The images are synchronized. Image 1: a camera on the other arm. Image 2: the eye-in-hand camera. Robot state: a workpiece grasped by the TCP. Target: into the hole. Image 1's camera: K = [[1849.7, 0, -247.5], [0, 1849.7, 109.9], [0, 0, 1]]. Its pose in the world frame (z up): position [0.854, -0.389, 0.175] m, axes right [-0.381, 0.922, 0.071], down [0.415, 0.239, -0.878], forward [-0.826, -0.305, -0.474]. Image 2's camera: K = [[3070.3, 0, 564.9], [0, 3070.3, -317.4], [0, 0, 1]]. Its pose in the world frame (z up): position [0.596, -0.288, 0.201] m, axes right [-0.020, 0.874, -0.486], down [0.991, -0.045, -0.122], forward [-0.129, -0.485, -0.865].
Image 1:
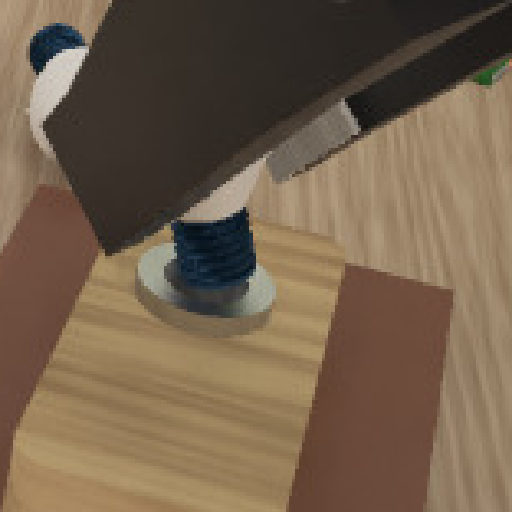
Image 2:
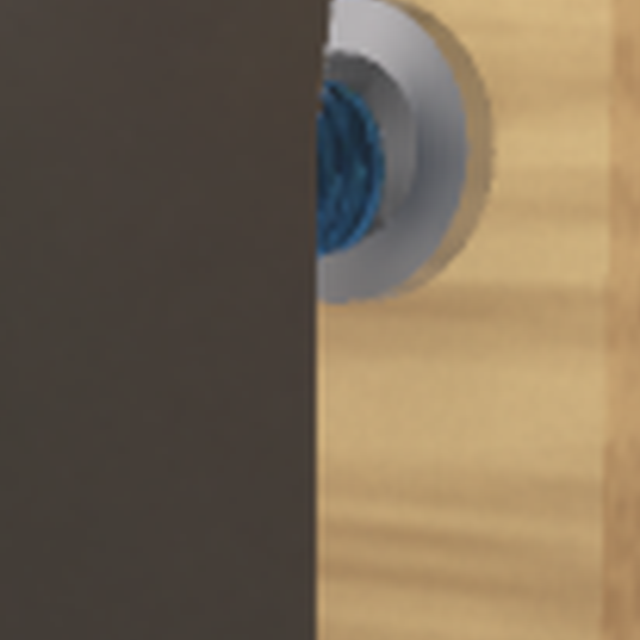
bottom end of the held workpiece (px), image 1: [218, 271]
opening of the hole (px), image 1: [206, 278]
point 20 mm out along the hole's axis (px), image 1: [231, 167]
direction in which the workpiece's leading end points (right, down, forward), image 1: [0.24, 0.90, 0.37]
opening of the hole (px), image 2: [336, 147]
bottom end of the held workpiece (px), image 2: [334, 166]
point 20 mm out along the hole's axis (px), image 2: [161, 149]
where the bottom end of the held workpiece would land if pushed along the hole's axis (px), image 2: [355, 166]
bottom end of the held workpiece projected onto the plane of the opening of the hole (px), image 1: [215, 285]
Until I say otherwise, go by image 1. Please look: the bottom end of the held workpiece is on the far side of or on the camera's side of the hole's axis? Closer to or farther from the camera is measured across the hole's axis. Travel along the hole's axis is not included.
camera's side
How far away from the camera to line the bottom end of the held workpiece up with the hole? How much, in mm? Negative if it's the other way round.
+1.4
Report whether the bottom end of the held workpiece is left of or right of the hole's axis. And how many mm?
1.5 mm right
